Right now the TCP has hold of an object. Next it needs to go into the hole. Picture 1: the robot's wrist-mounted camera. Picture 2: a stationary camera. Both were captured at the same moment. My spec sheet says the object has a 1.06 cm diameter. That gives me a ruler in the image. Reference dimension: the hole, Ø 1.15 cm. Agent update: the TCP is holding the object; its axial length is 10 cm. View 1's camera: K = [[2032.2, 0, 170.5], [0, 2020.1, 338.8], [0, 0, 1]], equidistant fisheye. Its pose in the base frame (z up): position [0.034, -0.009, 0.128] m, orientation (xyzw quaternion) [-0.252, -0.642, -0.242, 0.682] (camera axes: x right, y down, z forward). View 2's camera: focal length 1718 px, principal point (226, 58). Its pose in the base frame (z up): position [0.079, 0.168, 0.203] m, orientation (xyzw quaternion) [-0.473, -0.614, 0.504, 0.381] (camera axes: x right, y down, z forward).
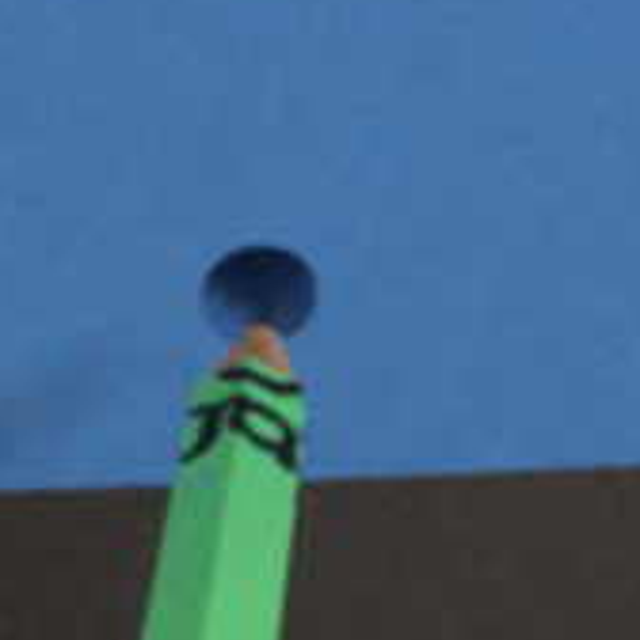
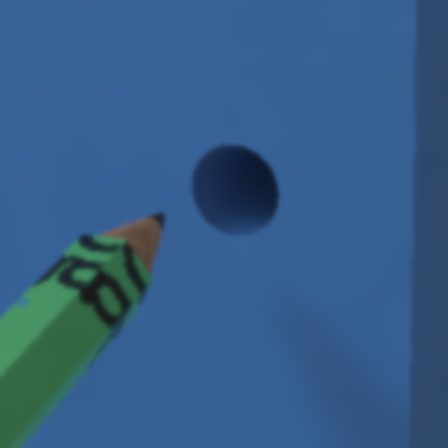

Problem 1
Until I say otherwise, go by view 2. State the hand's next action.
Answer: Swing the object's rear end 10.6° up in the image, pivoting on its leading end. Shift the object 0.5 cm right and 0.1 cm up in the image. Then slide it straight in.

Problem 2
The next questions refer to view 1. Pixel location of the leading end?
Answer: (264, 318)

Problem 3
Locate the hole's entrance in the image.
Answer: (258, 296)

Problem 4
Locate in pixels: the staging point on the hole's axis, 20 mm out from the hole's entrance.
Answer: (280, 415)

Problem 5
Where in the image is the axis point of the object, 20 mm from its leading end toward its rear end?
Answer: (243, 449)

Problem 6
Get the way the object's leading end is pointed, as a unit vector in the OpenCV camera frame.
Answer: [0.13, -0.55, 0.83]

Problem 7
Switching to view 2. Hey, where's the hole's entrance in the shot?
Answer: (234, 190)

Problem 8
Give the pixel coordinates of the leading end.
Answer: (161, 216)

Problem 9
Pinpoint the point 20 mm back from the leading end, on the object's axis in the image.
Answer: (85, 300)

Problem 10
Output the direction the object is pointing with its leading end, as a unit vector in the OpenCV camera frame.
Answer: [0.37, -0.37, 0.85]

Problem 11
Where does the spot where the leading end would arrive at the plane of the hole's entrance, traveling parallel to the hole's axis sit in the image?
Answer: (200, 191)

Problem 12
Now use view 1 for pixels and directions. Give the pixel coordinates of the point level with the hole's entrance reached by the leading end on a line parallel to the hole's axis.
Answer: (253, 255)

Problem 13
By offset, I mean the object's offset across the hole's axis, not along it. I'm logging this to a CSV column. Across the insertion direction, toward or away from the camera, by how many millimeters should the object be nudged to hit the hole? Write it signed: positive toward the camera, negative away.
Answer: -5

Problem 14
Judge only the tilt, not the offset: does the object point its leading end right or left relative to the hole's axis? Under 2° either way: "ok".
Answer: right
